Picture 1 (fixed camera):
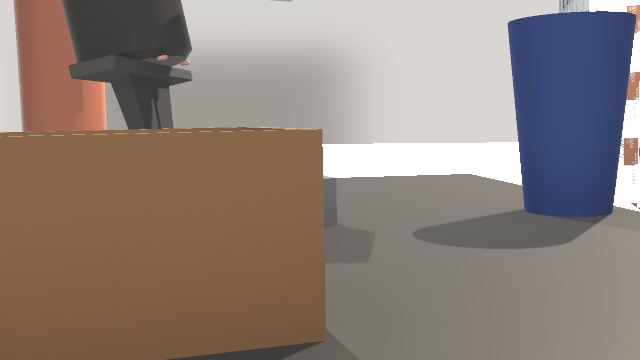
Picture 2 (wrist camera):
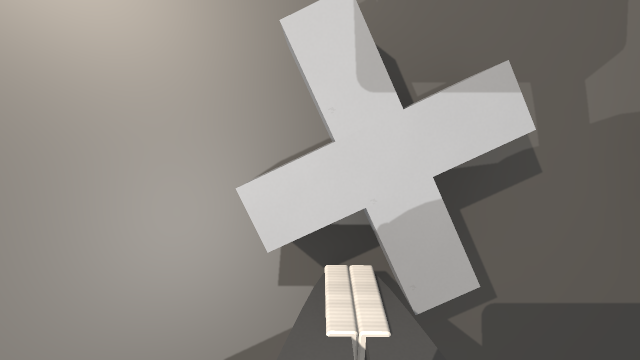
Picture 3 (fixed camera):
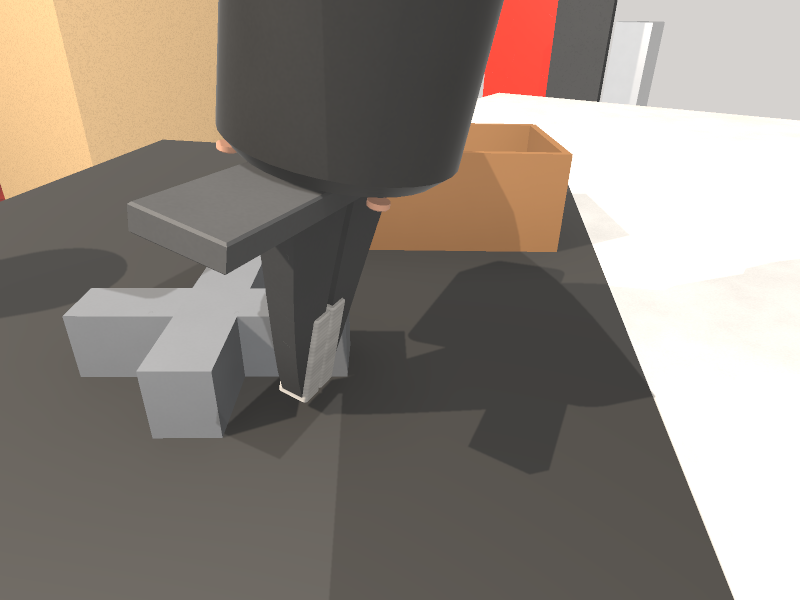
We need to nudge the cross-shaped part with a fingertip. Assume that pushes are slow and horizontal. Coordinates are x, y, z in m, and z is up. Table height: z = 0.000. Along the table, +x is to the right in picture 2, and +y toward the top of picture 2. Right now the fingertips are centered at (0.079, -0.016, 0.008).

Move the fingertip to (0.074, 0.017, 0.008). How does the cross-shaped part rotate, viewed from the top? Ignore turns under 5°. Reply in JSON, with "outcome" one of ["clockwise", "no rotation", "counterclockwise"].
{"outcome": "clockwise"}

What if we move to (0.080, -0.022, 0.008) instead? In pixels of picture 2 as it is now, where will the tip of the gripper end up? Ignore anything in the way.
(352, 295)
